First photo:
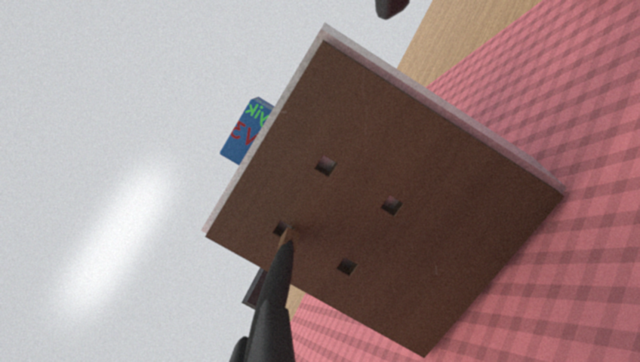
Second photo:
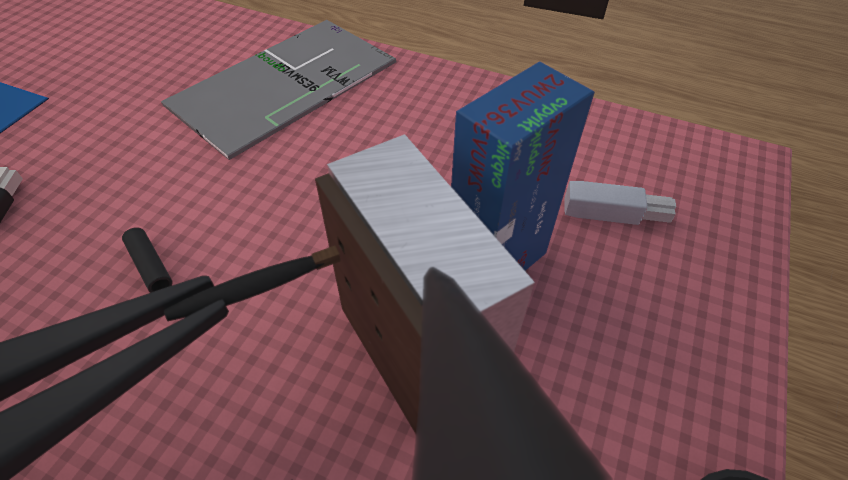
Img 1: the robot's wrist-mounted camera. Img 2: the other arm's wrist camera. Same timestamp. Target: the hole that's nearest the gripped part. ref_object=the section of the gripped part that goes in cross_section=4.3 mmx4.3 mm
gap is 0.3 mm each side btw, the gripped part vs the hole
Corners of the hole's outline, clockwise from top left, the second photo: (337, 236), (343, 245), (344, 254), (338, 245)
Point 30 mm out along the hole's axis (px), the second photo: (258, 282)
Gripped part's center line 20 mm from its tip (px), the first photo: (280, 273)
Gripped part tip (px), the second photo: (338, 253)
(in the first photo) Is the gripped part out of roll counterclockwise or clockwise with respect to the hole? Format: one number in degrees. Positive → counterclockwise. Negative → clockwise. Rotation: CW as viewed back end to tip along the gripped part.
0
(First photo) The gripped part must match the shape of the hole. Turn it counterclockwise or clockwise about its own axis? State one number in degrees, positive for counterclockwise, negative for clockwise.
0
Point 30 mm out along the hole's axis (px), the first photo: (270, 282)
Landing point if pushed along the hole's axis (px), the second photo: (342, 251)
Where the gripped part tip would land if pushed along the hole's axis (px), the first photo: (291, 232)
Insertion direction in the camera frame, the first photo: [0.04, -0.35, 0.94]
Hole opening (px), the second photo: (341, 245)
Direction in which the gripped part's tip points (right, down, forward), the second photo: [0.90, -0.33, 0.28]
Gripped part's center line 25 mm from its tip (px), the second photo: (267, 278)
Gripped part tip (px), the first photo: (290, 234)
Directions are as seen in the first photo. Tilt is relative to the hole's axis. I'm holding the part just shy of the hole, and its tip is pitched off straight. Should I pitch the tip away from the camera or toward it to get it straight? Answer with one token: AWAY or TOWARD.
AWAY
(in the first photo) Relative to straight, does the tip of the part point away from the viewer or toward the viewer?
toward
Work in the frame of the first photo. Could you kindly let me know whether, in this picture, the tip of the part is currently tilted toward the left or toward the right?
The tip is tilted toward the right.
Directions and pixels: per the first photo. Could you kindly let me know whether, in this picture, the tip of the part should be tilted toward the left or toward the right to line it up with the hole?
The tip should be tilted toward the left.
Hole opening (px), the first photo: (283, 230)
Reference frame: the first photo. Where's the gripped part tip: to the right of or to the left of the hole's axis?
Right
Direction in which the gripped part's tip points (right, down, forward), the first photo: [0.09, -0.42, 0.90]
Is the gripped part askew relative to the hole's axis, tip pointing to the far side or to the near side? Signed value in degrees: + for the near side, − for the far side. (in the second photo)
3
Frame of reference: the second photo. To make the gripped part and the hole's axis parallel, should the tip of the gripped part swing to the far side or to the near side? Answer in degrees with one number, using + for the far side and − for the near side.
3
